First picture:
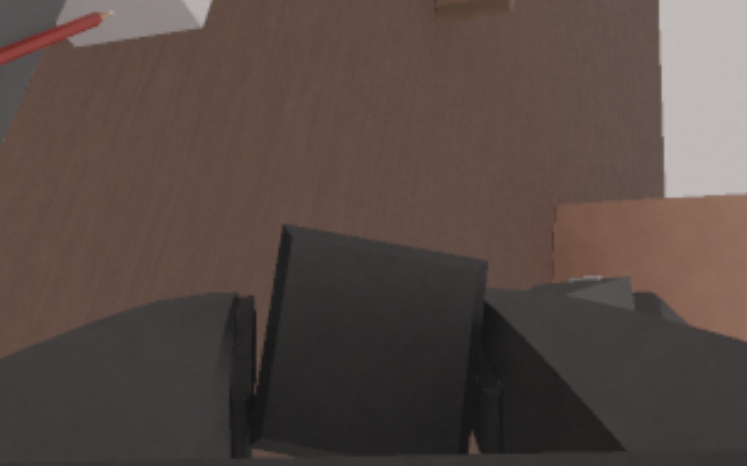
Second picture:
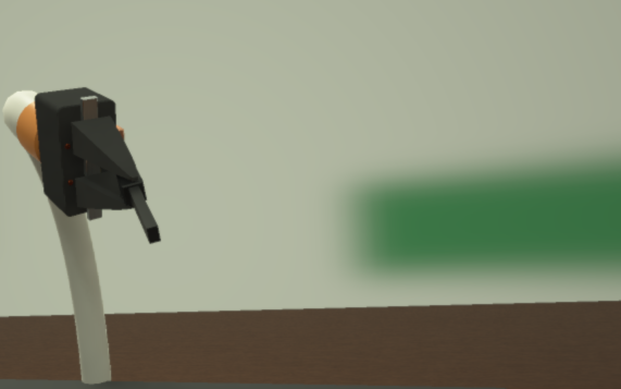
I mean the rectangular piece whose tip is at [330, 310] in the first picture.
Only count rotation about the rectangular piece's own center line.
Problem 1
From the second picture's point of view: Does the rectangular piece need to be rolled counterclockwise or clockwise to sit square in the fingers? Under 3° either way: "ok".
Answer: clockwise

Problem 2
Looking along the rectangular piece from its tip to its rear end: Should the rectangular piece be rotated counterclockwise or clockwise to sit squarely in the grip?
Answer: clockwise

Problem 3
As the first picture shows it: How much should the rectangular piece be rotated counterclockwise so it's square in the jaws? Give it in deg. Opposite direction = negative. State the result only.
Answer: 11.0

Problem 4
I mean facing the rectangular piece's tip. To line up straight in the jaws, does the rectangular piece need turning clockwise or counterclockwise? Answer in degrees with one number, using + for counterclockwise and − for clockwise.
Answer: -11.0
